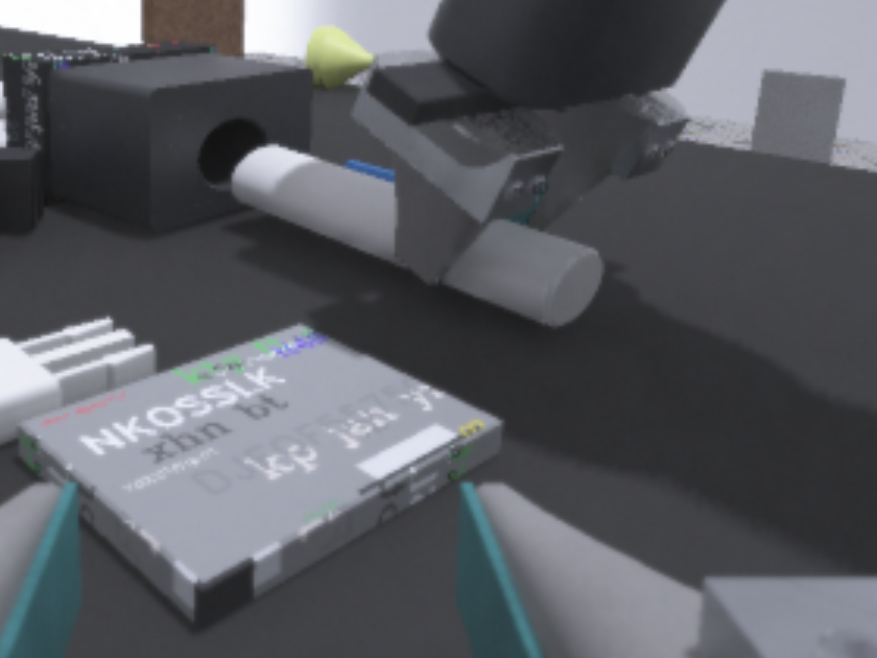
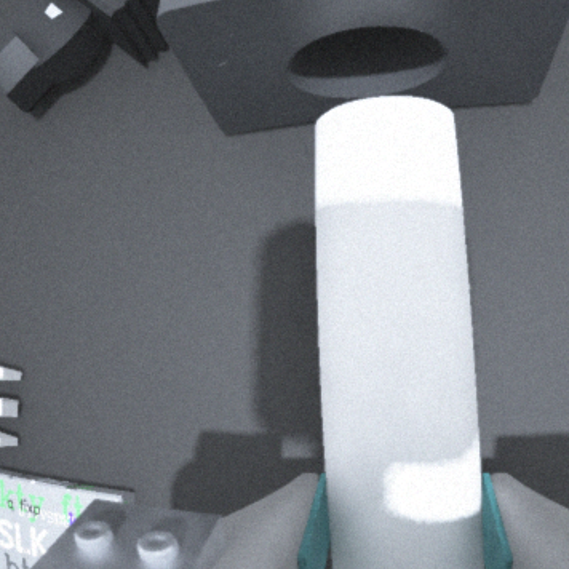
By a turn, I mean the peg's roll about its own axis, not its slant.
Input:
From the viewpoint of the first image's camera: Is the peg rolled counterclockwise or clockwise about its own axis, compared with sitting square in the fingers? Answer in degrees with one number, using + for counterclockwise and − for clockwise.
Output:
4

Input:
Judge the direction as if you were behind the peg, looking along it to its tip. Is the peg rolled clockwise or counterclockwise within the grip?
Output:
counterclockwise

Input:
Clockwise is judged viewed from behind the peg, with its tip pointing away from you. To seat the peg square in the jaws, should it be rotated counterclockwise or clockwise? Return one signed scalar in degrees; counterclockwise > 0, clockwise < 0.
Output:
-4
